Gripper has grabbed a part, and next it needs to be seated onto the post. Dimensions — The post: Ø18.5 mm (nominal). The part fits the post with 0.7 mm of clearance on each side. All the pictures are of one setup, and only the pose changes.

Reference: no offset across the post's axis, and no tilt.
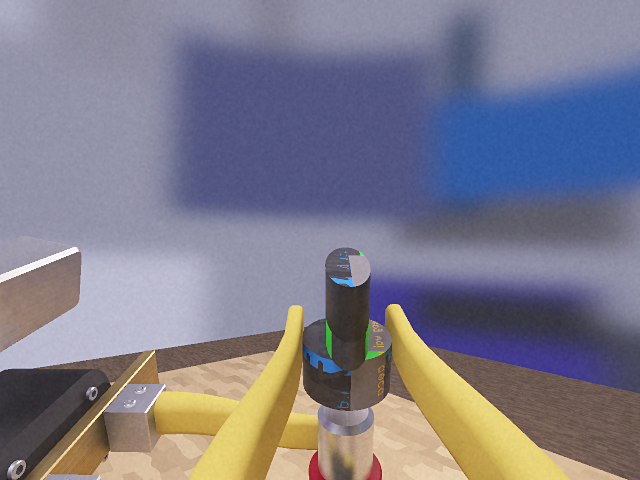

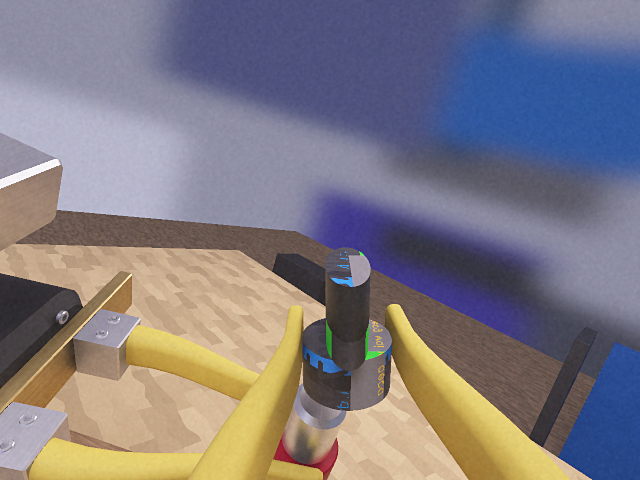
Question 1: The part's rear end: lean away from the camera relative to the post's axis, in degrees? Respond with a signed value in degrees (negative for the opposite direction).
9.4

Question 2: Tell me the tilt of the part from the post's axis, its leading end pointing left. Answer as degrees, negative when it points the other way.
-18.4

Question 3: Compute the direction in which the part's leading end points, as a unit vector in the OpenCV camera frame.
[0.01, 0.97, 0.24]

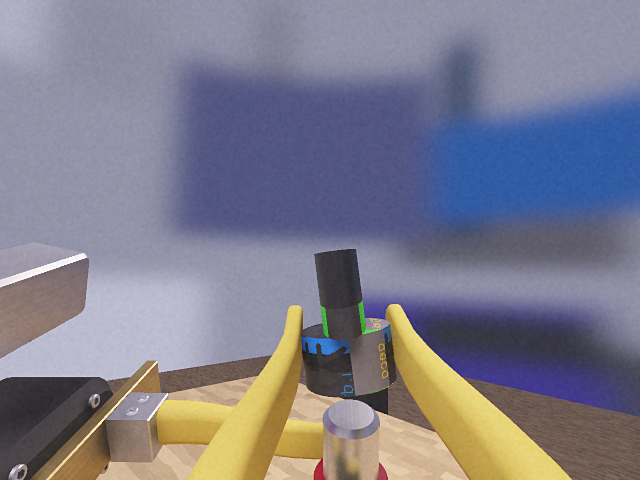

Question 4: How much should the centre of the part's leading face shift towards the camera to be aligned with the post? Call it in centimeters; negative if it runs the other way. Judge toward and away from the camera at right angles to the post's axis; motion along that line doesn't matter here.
-0.4

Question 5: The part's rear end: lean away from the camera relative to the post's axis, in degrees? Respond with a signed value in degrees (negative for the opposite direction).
13.4

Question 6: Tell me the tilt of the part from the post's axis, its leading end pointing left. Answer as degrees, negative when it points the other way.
-7.7

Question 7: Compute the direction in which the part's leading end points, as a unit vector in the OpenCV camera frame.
[0.12, 0.99, -0.06]

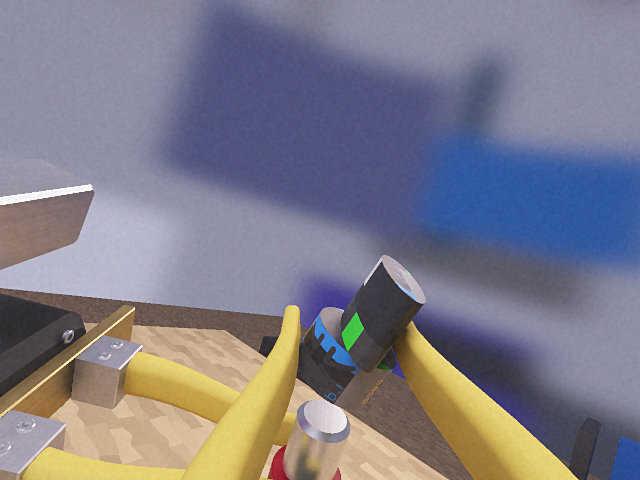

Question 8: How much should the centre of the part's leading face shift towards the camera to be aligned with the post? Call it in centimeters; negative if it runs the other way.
-0.1

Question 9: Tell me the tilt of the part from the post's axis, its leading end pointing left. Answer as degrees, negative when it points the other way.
15.9

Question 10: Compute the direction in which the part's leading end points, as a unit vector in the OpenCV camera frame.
[-0.52, 0.82, 0.22]

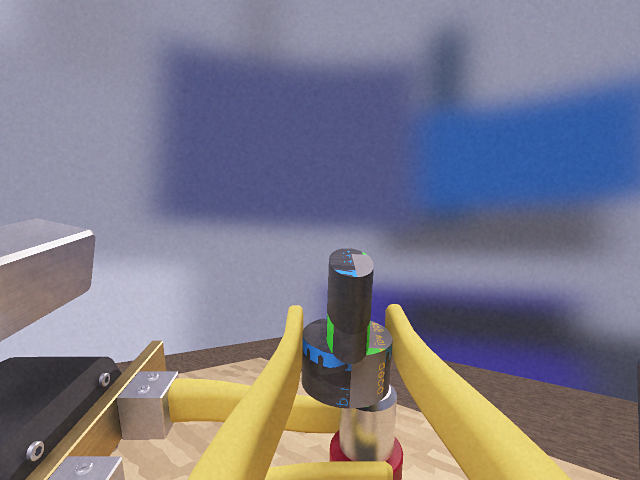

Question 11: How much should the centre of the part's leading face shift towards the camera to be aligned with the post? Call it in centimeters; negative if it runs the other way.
-0.5

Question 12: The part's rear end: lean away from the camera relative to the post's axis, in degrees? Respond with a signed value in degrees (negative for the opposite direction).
2.9

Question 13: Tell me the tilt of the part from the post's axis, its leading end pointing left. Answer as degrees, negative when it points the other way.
1.2

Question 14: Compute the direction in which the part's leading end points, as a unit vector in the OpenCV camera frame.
[-0.03, 0.98, 0.17]

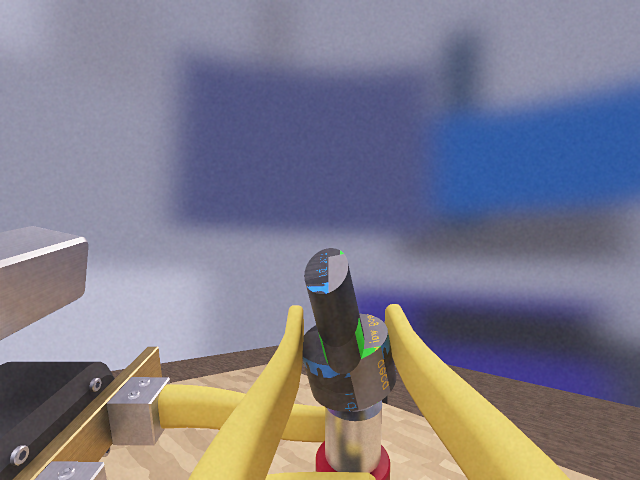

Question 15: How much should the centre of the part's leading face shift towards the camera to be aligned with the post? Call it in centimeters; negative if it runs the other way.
0.0

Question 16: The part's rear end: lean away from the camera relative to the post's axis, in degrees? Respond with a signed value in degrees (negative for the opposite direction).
-5.1

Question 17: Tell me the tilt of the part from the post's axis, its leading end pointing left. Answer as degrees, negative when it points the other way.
-12.2

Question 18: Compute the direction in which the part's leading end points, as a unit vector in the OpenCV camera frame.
[0.23, 0.94, 0.26]

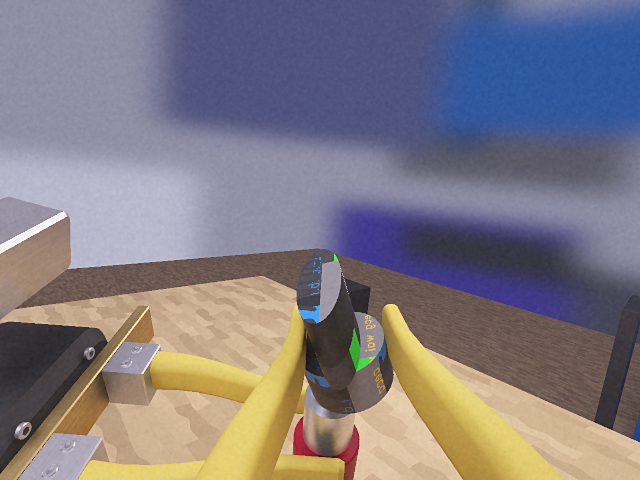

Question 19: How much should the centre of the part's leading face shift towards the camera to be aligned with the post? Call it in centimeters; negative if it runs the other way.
-0.2

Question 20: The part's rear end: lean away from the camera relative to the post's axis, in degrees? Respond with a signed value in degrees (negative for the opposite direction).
-3.8

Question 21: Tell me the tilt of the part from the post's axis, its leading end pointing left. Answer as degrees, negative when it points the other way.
-19.5

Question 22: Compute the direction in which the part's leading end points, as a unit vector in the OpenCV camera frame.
[0.28, 0.86, 0.43]

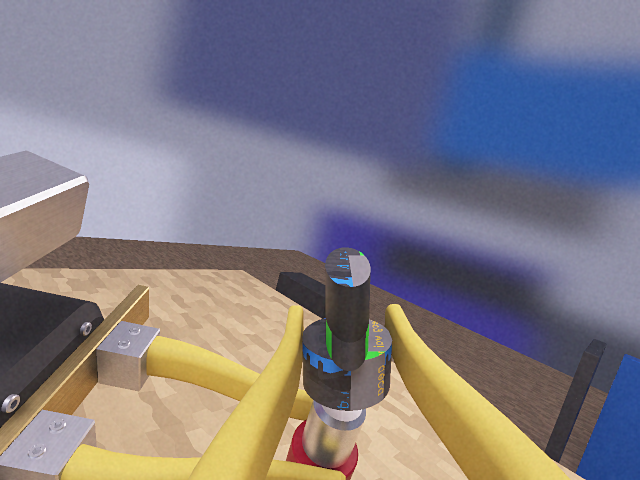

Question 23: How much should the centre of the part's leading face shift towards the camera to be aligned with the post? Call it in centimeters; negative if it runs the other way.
-0.2

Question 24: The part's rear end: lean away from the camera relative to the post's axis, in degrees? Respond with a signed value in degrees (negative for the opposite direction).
7.0

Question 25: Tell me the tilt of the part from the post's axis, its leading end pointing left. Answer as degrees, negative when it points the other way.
-16.0

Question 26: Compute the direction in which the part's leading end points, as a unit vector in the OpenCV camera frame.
[0.01, 0.97, 0.24]
